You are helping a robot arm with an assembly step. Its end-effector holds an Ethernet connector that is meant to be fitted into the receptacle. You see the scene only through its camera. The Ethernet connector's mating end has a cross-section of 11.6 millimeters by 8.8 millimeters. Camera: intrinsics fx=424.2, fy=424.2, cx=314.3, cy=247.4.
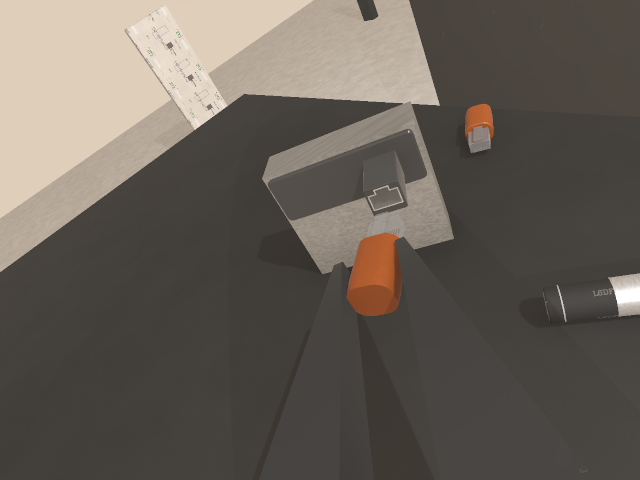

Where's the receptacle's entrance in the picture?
(385, 199)
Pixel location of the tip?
(387, 223)
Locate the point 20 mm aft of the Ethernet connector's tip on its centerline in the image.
(380, 258)
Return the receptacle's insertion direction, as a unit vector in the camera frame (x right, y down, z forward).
[0.09, -0.67, 0.74]
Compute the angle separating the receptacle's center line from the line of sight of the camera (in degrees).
35
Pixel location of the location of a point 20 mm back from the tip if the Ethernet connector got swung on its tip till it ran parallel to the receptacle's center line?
(389, 258)
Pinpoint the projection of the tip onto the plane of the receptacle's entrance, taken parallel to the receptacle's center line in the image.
(386, 197)
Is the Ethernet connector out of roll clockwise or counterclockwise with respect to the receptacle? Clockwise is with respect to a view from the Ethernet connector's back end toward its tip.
counterclockwise
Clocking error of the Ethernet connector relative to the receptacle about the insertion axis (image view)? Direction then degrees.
CCW 4 deg
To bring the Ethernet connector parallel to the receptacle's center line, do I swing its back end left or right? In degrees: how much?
9 degrees right
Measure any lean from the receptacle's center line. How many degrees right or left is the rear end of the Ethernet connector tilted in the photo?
9° left.
